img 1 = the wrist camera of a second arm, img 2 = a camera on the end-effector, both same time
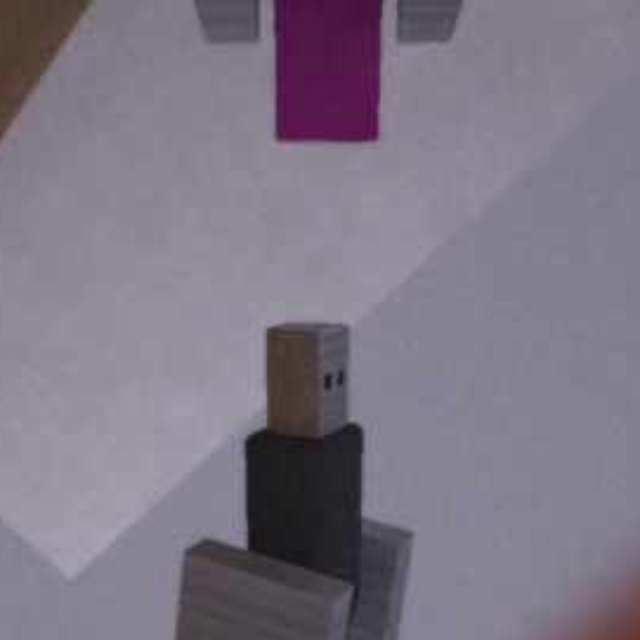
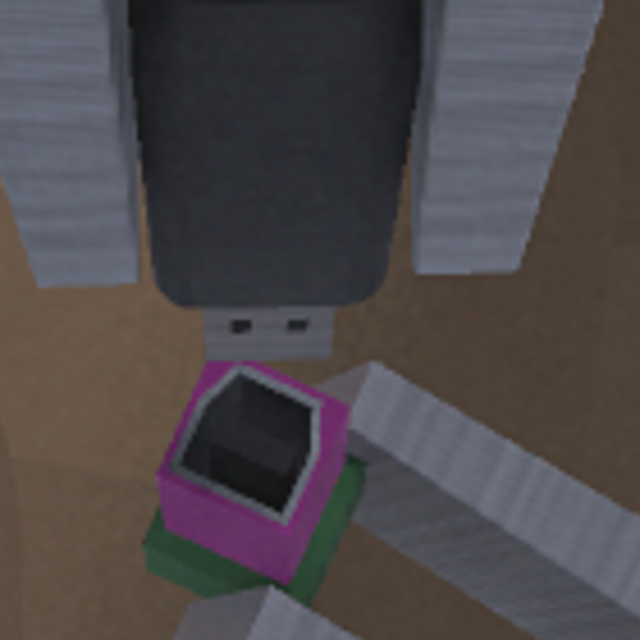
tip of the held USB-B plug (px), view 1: (305, 326)
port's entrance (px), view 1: (326, 140)
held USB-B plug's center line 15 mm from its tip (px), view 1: (305, 455)
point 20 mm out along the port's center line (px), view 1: (325, 333)
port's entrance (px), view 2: (253, 440)
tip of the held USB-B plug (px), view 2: (267, 302)
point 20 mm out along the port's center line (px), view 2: (251, 330)
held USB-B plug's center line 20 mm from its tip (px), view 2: (271, 147)
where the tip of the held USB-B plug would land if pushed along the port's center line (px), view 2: (266, 412)
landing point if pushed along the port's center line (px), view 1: (306, 140)
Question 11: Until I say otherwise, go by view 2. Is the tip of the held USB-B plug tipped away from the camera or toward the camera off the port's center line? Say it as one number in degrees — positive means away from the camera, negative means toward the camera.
0
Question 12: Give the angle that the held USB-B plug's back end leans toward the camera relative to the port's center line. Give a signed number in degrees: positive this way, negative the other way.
0
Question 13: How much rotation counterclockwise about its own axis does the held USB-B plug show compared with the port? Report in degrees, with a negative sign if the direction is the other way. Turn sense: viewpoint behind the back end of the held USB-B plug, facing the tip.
+26
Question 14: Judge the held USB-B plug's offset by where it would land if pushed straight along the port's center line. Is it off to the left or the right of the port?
right
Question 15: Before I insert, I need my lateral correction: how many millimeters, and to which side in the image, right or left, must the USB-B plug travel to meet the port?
1.0 mm, left
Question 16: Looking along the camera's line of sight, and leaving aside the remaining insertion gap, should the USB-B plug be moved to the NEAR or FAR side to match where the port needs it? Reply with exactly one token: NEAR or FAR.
NEAR
